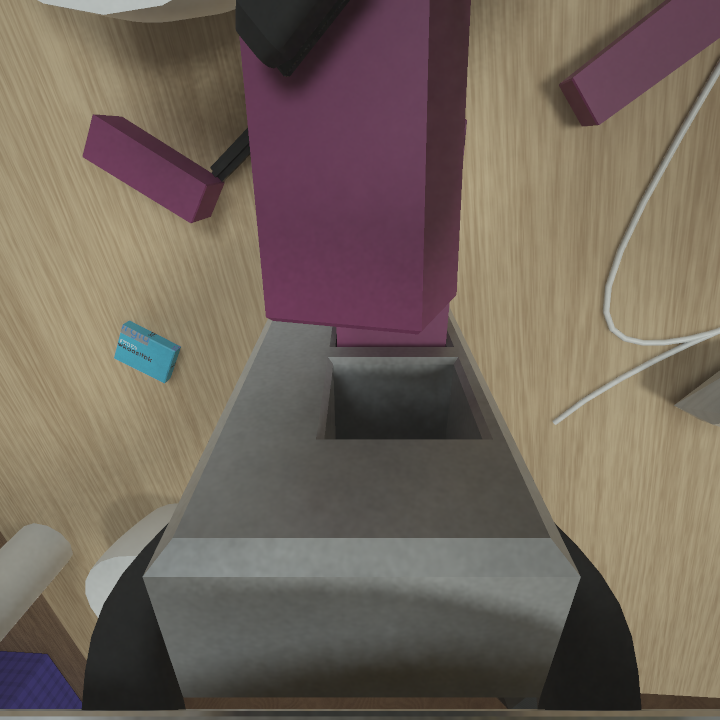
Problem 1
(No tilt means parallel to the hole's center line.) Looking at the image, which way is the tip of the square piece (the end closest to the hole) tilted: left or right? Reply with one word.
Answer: right

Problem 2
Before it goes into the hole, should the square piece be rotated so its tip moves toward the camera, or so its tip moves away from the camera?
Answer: It should be rotated so its tip moves away from the camera.

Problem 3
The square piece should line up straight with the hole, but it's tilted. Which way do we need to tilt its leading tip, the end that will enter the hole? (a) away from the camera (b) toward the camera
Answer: a

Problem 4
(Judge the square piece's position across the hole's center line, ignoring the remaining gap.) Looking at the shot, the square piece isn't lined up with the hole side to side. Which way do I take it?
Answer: Right
